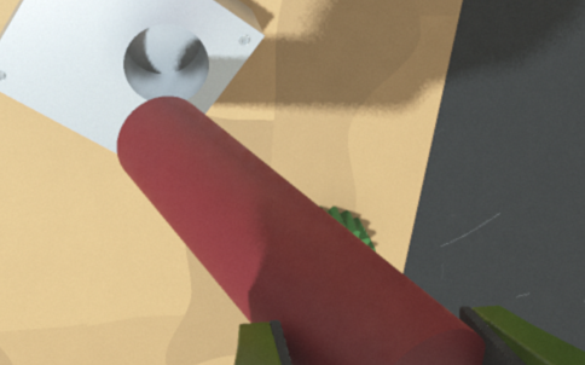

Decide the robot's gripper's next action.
Swing the grasped rod's tail end 20 degrees to the left and 2 degrees further from the camera, pivoting on its tip. Move the grasped rod 4 mm to the right and 7 mm nearer to the camera. Then push it straight in.

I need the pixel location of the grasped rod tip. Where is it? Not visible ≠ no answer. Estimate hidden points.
(162, 141)

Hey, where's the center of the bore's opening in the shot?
(166, 65)

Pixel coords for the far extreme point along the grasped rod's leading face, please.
(168, 182)

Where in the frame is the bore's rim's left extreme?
(123, 69)

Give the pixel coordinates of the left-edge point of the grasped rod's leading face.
(117, 153)

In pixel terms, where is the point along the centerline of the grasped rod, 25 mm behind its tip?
(195, 174)

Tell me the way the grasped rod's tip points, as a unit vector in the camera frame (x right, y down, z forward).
[-0.49, -0.43, 0.76]

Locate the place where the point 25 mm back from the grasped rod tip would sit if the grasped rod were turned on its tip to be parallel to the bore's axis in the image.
(166, 182)

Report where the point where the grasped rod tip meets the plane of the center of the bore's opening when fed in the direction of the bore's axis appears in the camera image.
(157, 85)

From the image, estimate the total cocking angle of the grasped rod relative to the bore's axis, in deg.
20 degrees
